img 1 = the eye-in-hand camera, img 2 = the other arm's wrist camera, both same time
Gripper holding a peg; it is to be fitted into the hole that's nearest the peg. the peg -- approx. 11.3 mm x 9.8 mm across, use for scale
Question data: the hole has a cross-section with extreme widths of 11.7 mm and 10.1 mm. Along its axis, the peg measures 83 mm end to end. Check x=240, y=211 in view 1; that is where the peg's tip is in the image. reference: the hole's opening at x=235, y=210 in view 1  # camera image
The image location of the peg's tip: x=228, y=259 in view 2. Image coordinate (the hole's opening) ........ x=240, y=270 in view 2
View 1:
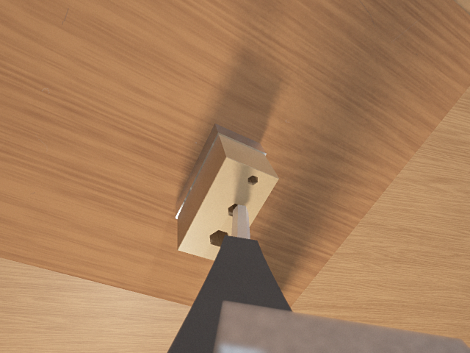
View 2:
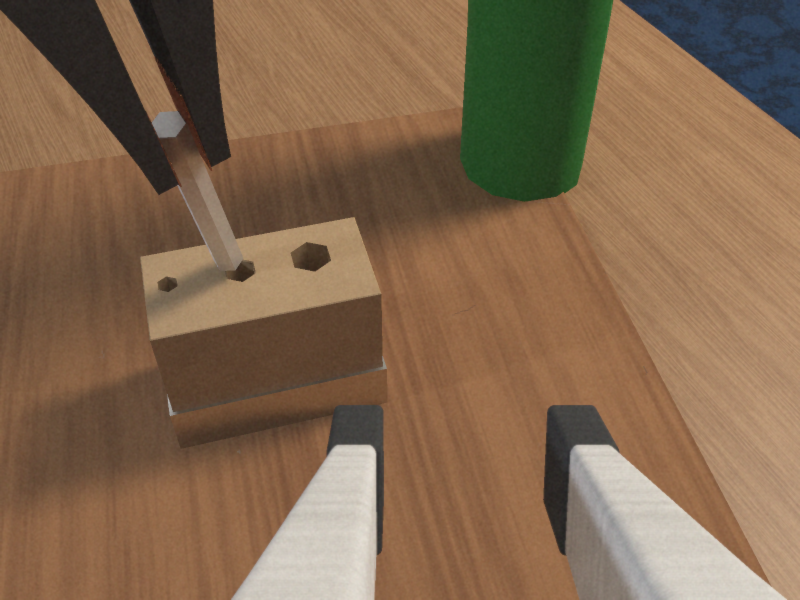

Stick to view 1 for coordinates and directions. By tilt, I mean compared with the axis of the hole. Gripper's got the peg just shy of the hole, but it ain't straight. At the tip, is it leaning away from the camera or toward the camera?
Away
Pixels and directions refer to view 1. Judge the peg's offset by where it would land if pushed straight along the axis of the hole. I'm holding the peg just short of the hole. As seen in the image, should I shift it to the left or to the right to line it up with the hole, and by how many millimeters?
To the left, 3.6 mm
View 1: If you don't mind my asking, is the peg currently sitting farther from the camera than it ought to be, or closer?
closer
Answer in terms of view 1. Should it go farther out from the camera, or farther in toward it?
Farther out from the camera, 1.3 mm.
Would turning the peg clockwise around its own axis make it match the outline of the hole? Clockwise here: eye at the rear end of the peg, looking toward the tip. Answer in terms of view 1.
Yes
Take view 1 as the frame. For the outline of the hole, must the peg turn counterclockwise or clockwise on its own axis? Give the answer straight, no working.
Clockwise
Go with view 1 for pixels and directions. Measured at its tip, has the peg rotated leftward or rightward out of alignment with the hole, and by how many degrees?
Rightward, 6°
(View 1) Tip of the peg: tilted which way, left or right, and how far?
6° to the right
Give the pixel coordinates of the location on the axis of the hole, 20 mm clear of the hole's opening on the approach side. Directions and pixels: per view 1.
x=240, y=226
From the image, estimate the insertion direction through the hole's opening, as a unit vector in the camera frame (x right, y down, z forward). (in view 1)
[-0.16, -0.45, 0.88]
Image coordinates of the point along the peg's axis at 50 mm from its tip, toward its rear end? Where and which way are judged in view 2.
x=195, y=186
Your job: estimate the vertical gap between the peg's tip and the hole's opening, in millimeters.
4.9 mm
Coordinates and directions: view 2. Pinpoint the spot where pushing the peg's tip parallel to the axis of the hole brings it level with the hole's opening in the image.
x=230, y=268
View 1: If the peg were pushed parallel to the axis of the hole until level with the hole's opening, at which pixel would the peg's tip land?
x=239, y=207
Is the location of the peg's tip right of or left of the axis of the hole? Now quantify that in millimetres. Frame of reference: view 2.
Left, 3.4 mm
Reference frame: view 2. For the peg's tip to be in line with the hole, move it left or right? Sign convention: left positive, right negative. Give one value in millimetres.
-3.4
